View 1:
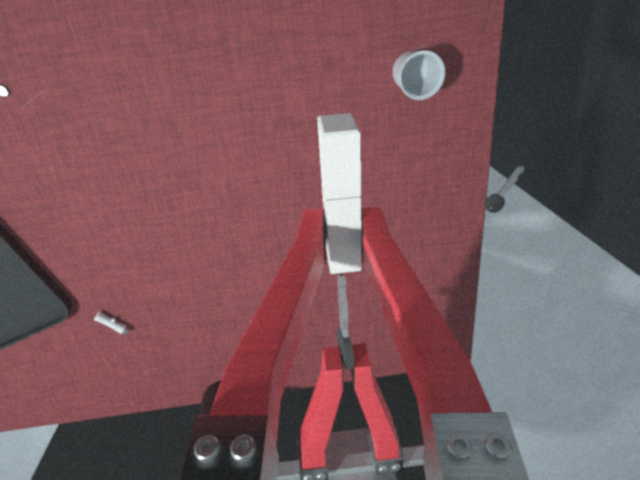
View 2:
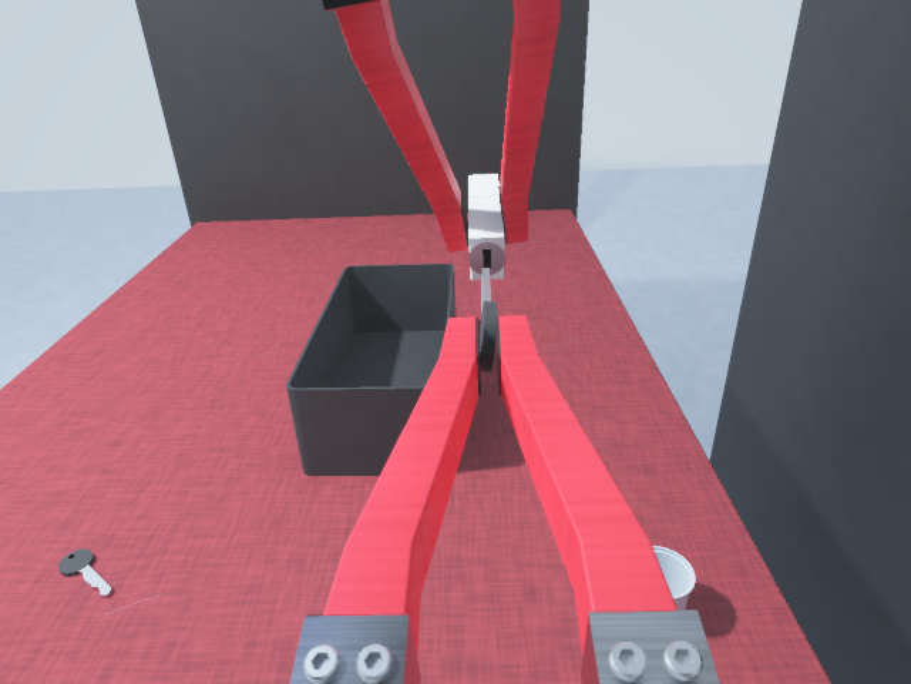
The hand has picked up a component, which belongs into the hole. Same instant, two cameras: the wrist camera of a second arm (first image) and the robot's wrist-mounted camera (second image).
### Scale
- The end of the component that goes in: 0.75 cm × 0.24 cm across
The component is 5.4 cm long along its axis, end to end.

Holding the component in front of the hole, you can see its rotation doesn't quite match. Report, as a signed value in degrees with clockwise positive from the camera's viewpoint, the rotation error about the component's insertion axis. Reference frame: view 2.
+7.2 degrees

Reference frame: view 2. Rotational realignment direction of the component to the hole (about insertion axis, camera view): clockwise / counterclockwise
counterclockwise

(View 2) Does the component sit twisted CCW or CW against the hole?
It sits twisted 7.2° CW.

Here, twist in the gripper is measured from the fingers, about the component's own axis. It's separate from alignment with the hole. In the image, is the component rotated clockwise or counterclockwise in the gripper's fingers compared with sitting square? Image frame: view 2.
clockwise

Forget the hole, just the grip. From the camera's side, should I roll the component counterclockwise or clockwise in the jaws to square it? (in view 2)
counterclockwise

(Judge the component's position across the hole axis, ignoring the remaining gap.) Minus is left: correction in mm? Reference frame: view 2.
1 mm

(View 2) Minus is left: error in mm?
-1 mm

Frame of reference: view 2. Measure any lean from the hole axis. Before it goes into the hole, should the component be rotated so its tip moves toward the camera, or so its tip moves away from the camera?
It should be rotated so its tip moves toward the camera.

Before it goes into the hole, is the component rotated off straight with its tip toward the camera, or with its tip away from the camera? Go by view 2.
It's rotated with its tip away from the camera.

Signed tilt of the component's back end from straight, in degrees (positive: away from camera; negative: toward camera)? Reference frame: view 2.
-4.9°
